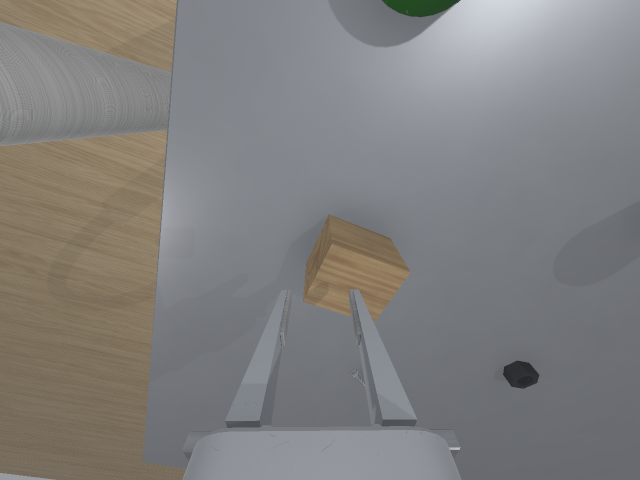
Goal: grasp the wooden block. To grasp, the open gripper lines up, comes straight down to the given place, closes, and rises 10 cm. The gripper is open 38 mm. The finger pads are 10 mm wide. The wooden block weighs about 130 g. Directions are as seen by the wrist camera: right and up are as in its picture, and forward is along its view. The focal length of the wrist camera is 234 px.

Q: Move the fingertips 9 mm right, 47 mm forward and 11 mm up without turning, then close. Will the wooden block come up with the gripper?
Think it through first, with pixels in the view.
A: Open fingertips: (308, 269) and (352, 268)
Their height above the table: 36 mm
Way in: a finger hits the wooden block at (357, 287).
Answer: No

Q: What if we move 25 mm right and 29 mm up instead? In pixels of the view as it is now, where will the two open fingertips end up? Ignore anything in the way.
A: (328, 251) and (386, 250)

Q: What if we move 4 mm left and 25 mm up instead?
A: (284, 256) and (342, 256)
